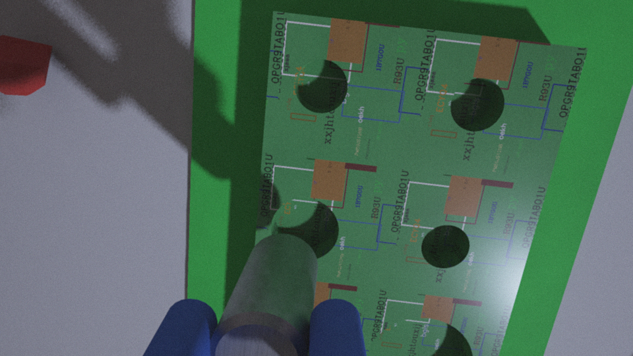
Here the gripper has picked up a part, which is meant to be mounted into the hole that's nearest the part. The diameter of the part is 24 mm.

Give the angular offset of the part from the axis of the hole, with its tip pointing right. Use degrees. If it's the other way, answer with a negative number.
1
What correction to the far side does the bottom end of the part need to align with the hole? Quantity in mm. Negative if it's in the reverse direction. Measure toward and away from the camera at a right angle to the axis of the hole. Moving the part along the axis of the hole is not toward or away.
-4.6
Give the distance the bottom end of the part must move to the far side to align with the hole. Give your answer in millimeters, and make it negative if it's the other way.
-4.6
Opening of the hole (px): (304, 230)
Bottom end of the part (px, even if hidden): (284, 262)
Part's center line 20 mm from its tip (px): (275, 294)
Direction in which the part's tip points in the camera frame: [0.06, -0.27, 0.96]
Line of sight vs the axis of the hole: 24°
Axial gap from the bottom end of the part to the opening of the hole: 20.0 mm
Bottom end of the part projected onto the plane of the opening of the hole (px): (289, 238)
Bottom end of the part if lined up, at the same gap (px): (301, 253)
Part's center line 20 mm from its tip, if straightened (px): (276, 295)
